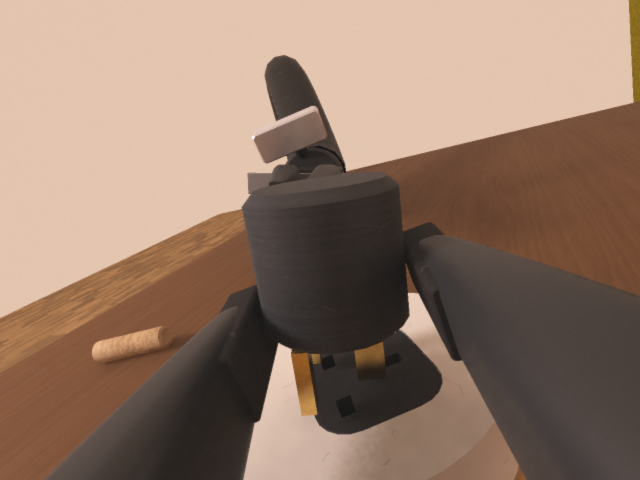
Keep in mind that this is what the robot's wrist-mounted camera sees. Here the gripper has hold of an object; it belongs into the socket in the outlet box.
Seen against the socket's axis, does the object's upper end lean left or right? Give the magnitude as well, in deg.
Right, 9°
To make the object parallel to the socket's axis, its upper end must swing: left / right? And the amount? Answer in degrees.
Left, 9°
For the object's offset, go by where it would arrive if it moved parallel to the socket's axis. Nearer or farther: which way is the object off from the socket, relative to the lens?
Nearer
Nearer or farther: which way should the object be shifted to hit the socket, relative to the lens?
Farther
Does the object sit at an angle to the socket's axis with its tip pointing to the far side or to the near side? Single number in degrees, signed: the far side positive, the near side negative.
-1
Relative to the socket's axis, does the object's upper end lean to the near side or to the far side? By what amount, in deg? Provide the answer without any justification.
Far side, 1°
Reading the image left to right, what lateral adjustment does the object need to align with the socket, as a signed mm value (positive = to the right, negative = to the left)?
+6.2 mm
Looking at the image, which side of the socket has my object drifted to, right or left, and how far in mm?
Left, 6.2 mm
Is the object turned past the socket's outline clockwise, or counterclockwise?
clockwise
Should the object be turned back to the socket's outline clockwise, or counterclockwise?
counterclockwise
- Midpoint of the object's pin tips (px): (345, 378)
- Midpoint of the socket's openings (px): (365, 370)
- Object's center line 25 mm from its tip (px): (334, 298)
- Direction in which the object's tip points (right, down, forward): [0.14, 0.96, 0.25]
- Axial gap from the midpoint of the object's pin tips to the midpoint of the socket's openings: 3.2 mm
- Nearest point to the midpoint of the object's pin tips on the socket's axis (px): (362, 361)
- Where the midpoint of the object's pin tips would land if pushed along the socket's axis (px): (348, 387)
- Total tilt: 9°
